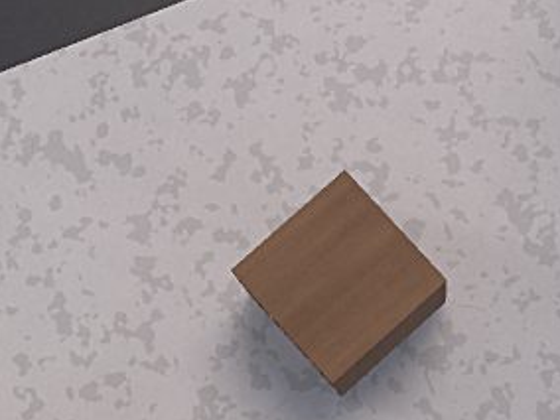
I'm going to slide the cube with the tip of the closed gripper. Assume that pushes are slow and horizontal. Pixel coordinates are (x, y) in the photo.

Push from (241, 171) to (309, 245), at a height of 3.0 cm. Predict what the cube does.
It slides along with almost no turn.
